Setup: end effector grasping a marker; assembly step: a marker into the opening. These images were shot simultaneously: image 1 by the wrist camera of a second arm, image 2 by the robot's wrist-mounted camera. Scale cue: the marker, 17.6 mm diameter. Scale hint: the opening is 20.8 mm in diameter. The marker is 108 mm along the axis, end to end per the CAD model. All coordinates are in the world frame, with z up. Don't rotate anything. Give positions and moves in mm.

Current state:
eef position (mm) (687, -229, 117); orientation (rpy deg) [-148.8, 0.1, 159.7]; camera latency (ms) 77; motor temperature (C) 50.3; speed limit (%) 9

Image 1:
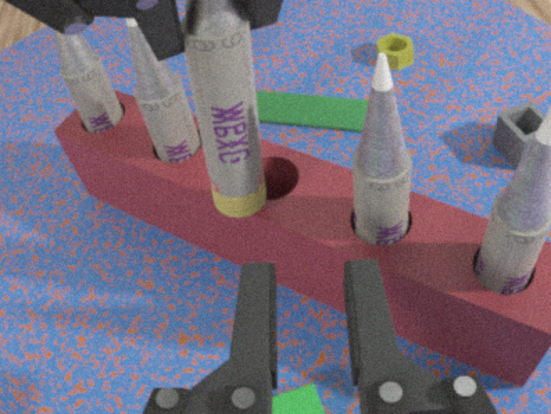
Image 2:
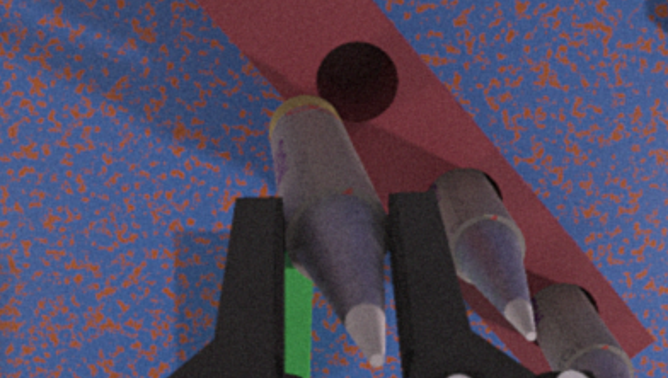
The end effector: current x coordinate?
687 mm
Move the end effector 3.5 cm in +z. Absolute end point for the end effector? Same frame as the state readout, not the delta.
(687, -229, 152)
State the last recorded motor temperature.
50.3 C
